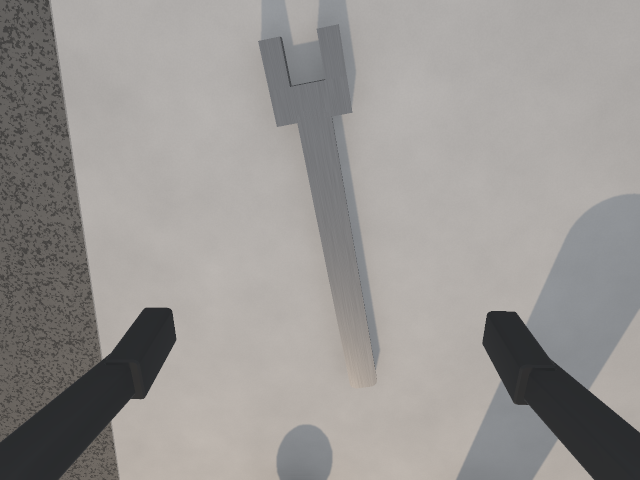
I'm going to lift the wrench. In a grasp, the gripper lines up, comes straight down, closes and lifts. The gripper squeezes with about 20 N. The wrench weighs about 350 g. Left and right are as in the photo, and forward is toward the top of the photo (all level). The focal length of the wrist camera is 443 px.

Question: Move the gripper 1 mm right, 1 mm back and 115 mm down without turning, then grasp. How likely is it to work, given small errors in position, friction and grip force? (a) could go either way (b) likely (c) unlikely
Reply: a

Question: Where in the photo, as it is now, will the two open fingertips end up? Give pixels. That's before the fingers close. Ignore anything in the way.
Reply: (244, 209) and (417, 210)

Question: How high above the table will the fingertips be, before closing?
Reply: 10 mm

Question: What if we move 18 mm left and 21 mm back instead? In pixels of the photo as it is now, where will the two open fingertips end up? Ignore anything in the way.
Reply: (128, 377) and (419, 381)

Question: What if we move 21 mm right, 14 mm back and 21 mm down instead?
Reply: (254, 325) and (518, 328)
